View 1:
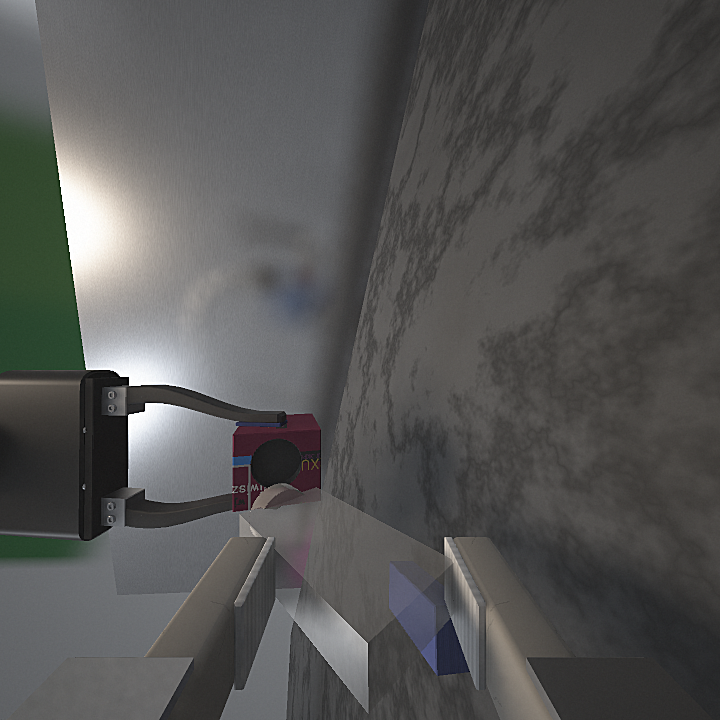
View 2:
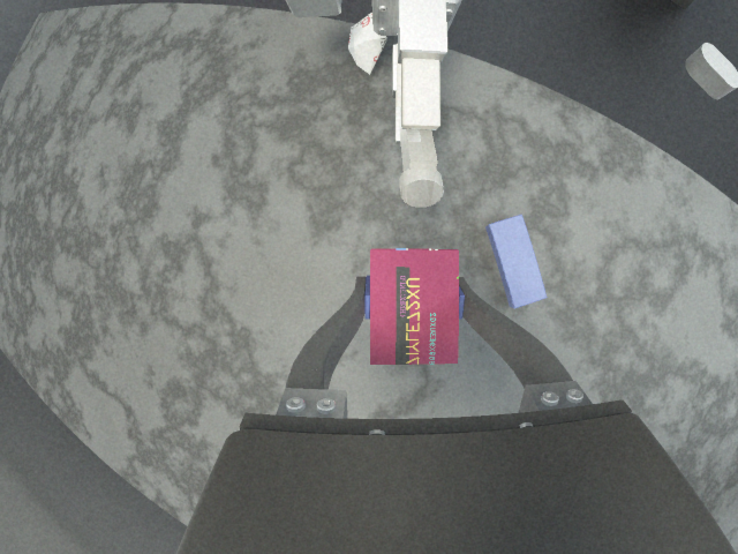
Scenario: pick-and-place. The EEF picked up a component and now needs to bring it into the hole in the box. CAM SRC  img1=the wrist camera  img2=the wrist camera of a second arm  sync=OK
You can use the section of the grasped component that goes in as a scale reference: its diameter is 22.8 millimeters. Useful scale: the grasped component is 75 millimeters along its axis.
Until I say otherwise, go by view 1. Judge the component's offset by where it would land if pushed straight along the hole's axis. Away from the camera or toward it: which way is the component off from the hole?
away
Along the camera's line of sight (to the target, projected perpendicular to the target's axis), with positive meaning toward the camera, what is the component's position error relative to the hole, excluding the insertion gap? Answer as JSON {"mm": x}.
{"mm": -9}
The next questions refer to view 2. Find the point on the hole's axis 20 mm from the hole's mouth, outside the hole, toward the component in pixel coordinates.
(404, 214)
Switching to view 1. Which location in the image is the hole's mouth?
(276, 463)
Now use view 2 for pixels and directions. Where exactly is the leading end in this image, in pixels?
(422, 194)
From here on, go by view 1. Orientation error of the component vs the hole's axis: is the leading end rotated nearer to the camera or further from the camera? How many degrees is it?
Further, 3°
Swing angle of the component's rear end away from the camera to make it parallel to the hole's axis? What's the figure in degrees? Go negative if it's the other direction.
3
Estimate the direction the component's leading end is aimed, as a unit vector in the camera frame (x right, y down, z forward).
[-0.68, 0.03, 0.73]
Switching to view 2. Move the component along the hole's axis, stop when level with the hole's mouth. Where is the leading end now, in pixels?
(423, 253)
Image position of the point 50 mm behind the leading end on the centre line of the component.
(414, 133)
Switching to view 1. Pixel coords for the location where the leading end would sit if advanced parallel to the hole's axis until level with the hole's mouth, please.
(276, 481)
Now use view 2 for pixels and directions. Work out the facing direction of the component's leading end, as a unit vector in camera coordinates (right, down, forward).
[0.01, 0.87, -0.49]
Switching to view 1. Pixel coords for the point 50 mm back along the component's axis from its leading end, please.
(350, 569)
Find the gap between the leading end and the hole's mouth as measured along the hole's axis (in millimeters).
31 mm
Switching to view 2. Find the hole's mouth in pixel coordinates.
(404, 253)
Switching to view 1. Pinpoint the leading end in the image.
(274, 510)
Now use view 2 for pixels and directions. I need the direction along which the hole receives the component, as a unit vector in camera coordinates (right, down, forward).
[0.00, 1.00, -0.03]
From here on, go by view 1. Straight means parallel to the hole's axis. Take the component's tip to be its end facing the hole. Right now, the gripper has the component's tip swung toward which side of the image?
Left
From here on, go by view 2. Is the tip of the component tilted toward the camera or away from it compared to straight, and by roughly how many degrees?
Toward the camera, 28°
